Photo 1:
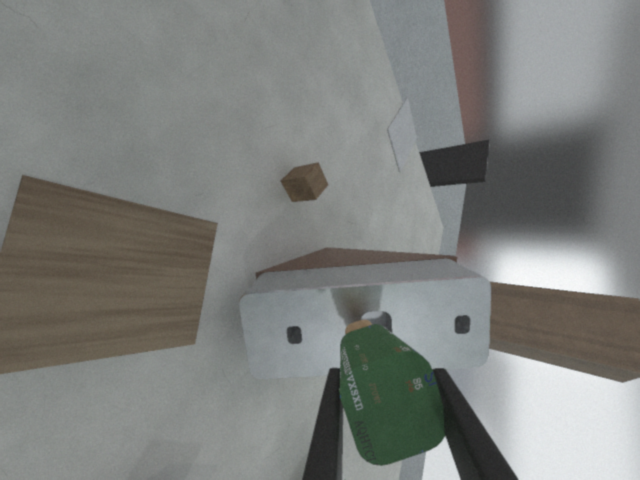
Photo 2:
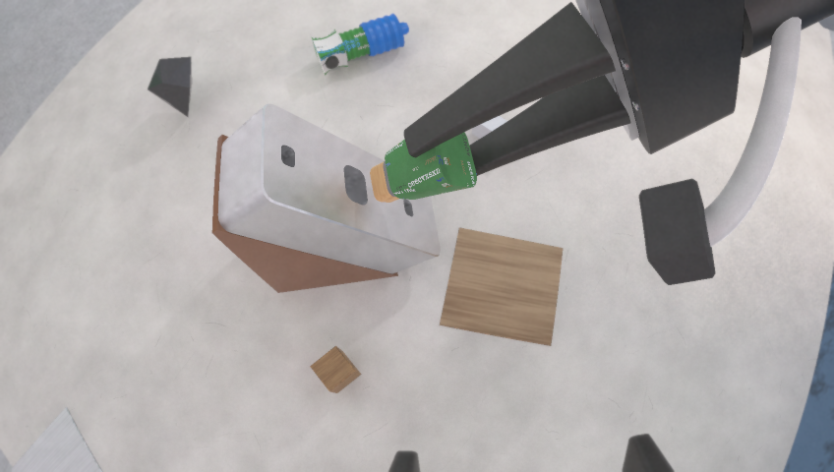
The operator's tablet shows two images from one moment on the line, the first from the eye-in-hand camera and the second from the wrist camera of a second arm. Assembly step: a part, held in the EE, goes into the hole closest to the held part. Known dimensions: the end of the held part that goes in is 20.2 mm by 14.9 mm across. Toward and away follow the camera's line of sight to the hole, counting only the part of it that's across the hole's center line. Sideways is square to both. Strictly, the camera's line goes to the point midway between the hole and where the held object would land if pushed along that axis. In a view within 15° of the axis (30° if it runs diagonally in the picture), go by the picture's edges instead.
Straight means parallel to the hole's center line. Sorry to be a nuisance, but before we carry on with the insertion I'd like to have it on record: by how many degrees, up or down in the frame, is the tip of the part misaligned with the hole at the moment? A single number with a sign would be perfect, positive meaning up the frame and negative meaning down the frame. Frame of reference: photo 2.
+2°

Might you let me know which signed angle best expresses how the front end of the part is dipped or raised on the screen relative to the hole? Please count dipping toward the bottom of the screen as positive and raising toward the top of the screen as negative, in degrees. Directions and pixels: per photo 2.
-2°

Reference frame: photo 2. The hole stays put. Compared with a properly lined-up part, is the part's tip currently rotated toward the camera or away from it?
The tip is rotated 8° away from the camera.

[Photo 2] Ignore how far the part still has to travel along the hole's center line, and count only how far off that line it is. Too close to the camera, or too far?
Too far.

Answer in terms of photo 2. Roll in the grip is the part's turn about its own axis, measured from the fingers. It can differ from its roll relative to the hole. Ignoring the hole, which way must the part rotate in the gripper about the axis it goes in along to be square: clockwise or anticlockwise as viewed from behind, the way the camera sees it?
clockwise

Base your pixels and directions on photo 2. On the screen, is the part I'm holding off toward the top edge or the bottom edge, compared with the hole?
bottom

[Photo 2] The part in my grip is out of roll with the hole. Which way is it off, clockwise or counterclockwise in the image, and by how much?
Counterclockwise, by 12°.
